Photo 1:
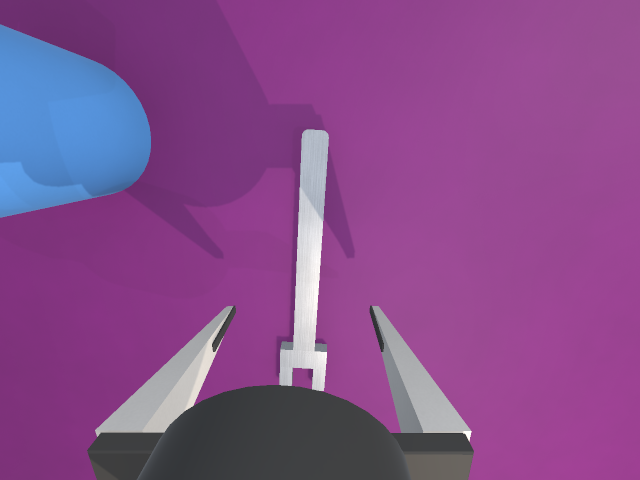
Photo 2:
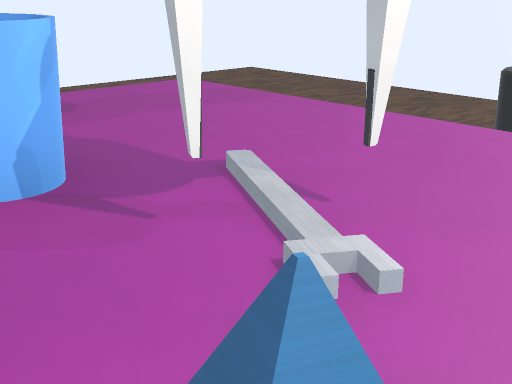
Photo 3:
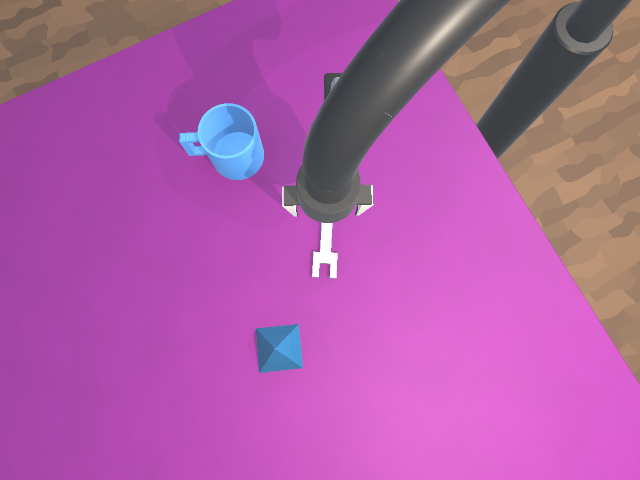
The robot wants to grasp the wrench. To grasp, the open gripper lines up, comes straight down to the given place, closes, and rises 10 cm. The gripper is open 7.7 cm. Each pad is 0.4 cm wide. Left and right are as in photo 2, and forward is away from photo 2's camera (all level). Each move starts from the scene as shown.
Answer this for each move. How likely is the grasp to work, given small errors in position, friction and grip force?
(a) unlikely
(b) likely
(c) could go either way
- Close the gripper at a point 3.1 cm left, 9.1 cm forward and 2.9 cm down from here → c
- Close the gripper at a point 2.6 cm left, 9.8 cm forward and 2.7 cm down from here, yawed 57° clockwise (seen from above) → a
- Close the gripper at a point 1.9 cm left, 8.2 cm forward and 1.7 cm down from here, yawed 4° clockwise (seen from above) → a
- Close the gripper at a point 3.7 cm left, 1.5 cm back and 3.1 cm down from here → a
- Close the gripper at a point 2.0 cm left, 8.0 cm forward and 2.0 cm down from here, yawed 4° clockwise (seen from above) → a
